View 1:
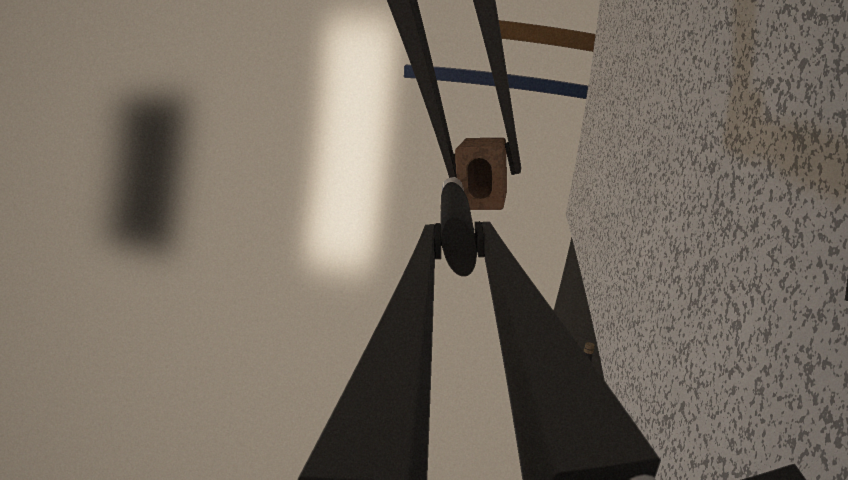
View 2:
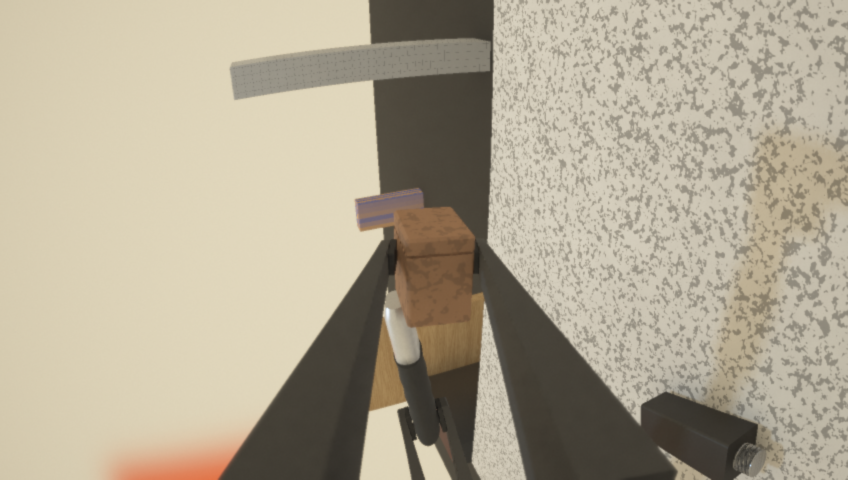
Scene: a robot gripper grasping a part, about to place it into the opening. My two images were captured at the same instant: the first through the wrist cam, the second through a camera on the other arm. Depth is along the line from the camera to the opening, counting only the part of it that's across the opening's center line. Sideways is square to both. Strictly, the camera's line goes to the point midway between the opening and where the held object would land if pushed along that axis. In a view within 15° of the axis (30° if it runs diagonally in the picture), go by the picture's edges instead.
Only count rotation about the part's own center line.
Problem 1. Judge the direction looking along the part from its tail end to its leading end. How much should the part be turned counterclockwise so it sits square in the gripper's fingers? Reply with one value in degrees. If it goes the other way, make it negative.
-10
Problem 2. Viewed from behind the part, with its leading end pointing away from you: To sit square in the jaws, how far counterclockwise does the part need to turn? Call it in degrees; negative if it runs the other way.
-10
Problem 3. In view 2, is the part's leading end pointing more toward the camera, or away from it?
toward
